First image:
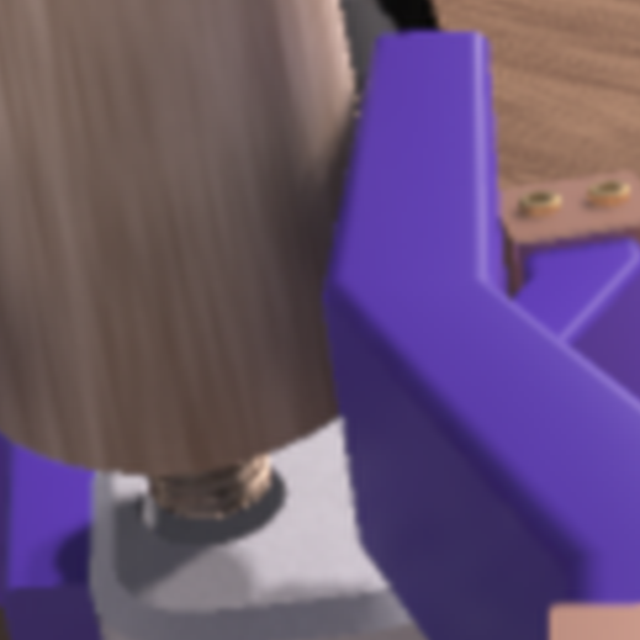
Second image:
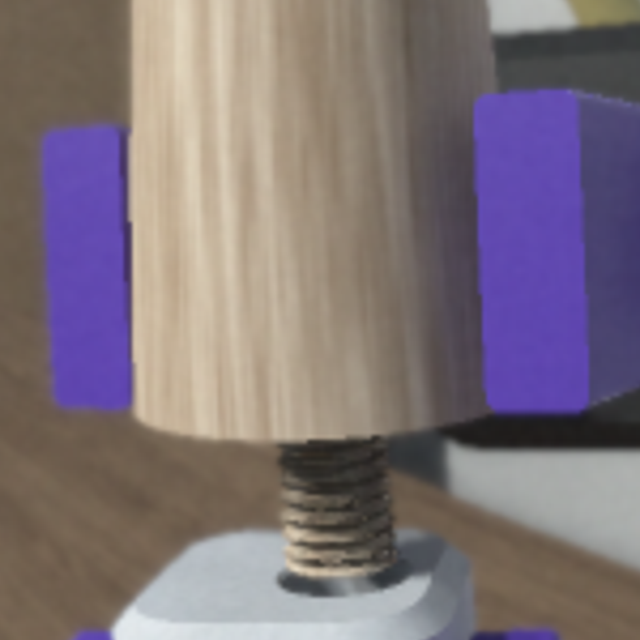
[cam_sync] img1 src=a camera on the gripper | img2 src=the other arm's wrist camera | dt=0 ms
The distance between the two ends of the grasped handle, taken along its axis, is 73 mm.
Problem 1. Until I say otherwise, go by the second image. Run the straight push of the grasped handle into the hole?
Yes. It's lined up and straight, so slide it straight in.
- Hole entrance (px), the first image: (211, 497)
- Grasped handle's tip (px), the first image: (210, 482)
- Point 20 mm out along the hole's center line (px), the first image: (175, 292)
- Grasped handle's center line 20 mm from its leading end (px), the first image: (169, 277)
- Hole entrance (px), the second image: (345, 574)
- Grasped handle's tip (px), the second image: (341, 562)
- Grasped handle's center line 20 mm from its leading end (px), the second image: (325, 330)
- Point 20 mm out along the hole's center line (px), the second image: (324, 344)
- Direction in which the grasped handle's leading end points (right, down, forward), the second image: [0.04, 0.99, 0.10]
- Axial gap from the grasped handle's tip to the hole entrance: 1 mm
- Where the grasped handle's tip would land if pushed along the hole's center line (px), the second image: (342, 575)
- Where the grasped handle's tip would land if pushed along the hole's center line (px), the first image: (212, 493)

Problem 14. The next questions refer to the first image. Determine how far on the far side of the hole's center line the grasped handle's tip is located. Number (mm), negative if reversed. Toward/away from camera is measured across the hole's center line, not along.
0
